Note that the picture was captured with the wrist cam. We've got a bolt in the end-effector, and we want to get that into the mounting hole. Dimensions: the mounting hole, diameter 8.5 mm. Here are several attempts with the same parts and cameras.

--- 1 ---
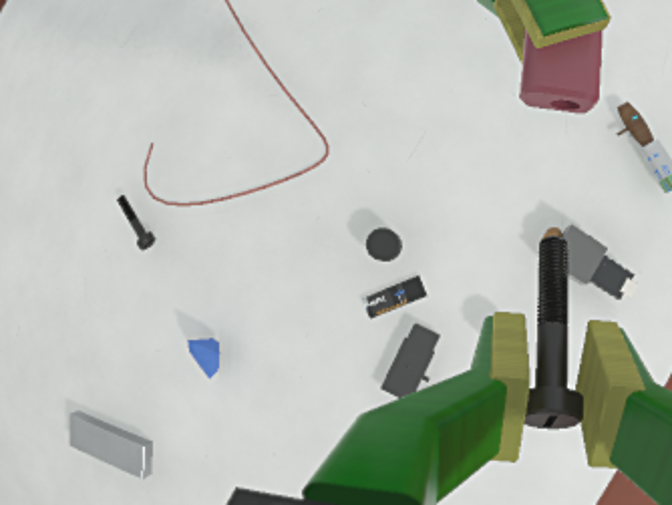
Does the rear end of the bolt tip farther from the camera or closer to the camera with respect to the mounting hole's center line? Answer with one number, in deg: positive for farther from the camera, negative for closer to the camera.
-33
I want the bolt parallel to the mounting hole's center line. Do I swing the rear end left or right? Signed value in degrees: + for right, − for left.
-5
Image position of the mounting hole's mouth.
(565,105)
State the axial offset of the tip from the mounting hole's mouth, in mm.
40

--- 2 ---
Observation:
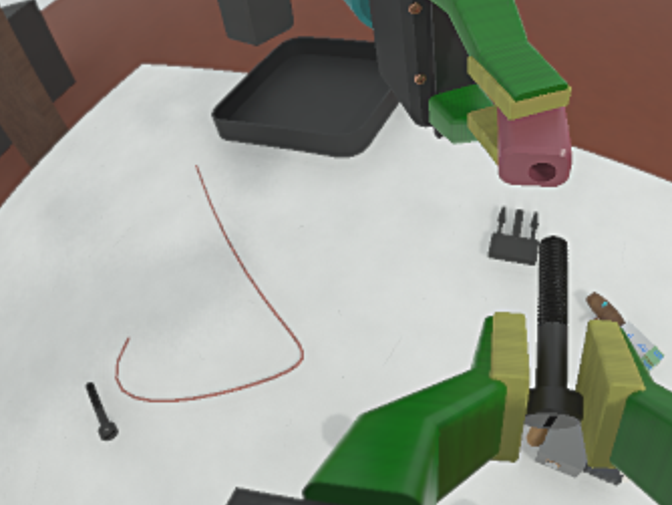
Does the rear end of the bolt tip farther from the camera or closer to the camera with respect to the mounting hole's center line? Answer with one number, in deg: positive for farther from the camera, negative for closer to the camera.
0
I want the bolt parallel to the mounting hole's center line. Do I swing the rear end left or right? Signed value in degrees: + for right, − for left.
3
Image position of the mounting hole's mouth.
(542,172)
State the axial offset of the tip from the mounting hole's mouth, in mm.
25

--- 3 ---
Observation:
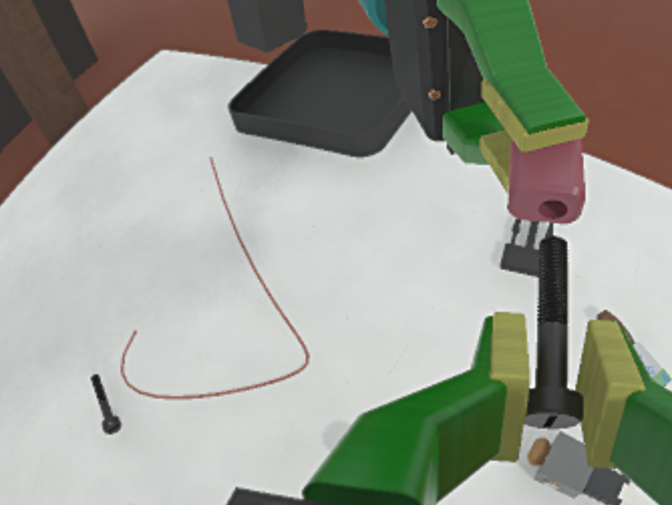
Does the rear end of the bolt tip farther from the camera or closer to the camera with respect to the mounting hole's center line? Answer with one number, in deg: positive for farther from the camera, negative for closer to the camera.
0
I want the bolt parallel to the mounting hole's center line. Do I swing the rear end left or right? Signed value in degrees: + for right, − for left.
0
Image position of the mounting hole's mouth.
(553,209)
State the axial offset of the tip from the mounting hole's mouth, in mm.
12

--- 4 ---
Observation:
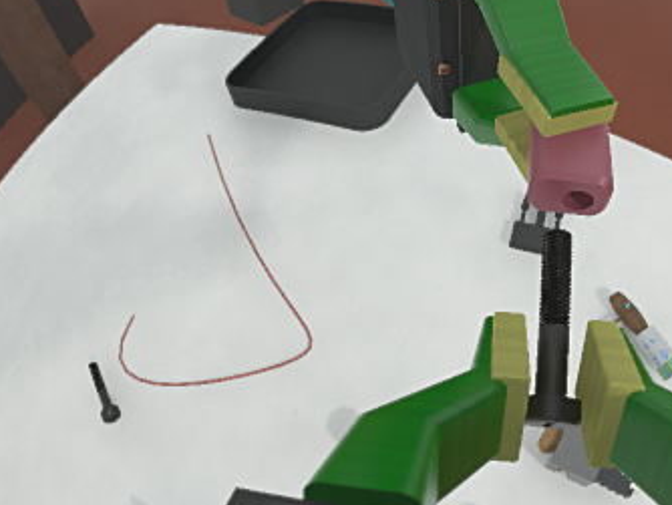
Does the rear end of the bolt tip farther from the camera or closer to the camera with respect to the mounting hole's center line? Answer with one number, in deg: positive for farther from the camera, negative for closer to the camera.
5
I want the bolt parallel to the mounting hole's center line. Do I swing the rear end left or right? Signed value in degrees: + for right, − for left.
1
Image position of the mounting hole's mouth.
(577,200)
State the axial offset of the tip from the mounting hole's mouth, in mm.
7
